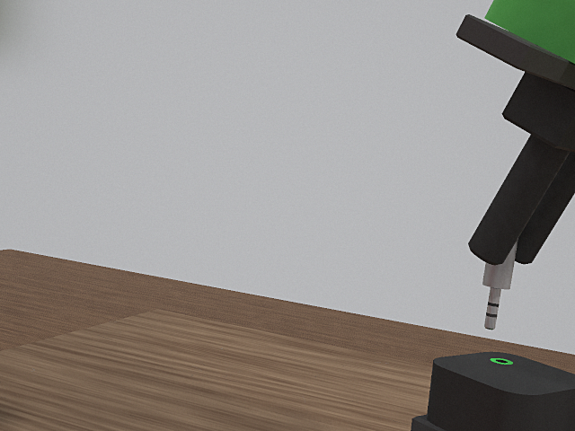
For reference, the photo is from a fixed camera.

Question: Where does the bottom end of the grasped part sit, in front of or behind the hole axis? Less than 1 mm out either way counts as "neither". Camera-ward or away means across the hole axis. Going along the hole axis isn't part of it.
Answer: Behind
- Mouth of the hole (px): (501, 361)
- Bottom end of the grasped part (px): (489, 328)
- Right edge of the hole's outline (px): (507, 362)
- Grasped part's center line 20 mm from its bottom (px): (499, 268)
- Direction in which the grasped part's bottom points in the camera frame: [-0.13, 0.99, 0.08]
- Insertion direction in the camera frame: [-0.10, 0.99, 0.09]
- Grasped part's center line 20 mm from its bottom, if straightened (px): (496, 267)
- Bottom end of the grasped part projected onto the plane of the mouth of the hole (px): (485, 357)
